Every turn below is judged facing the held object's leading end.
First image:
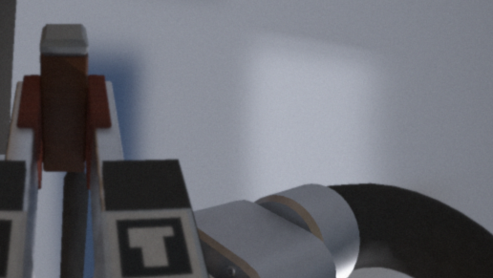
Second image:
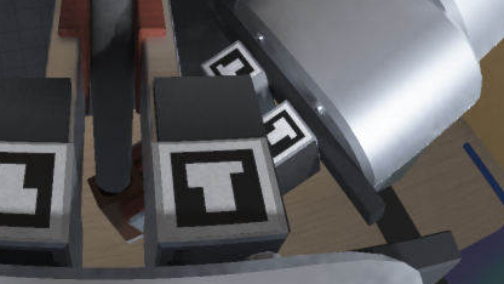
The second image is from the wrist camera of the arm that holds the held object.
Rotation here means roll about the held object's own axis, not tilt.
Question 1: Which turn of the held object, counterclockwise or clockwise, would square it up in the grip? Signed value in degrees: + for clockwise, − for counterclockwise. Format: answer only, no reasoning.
5

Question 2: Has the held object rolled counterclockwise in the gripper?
yes

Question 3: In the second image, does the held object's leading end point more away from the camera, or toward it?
away
